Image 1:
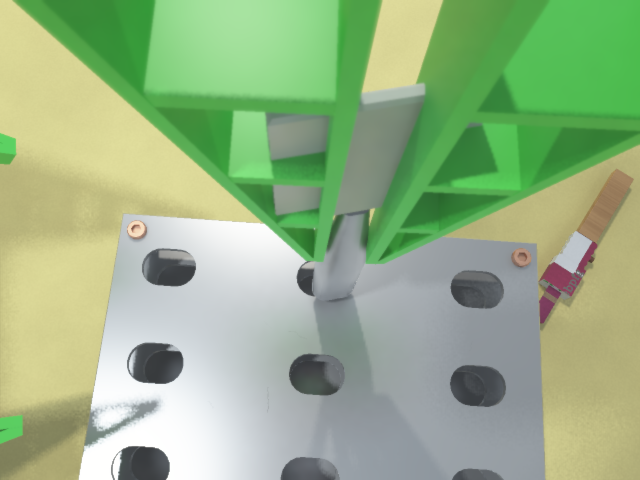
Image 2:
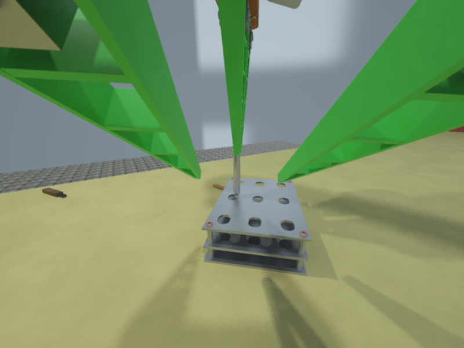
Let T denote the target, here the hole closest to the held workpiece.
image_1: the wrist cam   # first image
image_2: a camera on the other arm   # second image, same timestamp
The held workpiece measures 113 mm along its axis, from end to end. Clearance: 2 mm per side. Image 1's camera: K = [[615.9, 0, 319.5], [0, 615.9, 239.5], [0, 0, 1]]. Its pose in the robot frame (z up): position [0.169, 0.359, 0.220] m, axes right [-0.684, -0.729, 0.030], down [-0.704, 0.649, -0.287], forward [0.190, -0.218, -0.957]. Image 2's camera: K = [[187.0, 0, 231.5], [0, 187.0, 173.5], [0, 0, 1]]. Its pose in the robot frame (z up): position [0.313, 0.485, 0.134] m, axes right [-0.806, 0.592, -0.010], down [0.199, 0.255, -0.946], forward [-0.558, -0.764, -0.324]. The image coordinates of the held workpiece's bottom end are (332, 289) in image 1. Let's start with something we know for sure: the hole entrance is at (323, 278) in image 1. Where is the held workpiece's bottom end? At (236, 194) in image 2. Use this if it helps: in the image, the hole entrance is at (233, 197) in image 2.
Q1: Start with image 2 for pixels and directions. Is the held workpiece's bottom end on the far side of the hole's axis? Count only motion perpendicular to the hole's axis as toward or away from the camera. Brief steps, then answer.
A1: Image 2: lower end at (236, 194), hole at (233, 197)
Image 1: lower end at (332, 289), hole at (323, 278)
Let g be the gap along the axis, d the offset away from image 2's camera, and s the offset to the right in image 2
s ≈ 4.2 mm
In image 2 it looks 3.4 mm out along the axis: 0.9 g + 0.44 d = 3.4
In image 1 it looks 3.0 mm across the axis (right is positive): 0.97 d + 0.26 s = 3.0
Solving: g = 2.8 mm, d = 2.0 mm
Answer: Yes

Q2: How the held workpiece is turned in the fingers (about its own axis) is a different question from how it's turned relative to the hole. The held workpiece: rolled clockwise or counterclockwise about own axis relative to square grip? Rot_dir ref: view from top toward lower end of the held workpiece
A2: Counterclockwise

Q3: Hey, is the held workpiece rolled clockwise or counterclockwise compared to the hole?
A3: Counterclockwise

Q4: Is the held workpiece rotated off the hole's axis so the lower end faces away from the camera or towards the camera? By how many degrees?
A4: 1° towards

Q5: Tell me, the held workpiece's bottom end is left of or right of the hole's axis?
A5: Right

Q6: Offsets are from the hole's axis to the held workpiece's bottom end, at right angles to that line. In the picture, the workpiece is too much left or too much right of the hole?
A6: Too much right
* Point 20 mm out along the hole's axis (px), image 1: (326, 261)
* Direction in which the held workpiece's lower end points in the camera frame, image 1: [-0.04, 0.29, 0.96]
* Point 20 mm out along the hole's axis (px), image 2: (233, 181)
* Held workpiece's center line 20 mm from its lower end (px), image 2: (236, 178)
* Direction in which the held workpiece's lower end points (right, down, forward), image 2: [0.01, 0.95, 0.31]
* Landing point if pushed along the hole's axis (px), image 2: (236, 196)
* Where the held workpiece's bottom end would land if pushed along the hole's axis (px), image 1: (331, 291)

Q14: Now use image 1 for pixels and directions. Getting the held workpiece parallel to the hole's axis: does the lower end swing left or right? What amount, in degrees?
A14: 1° right

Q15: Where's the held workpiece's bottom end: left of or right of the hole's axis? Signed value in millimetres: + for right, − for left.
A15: +2.5
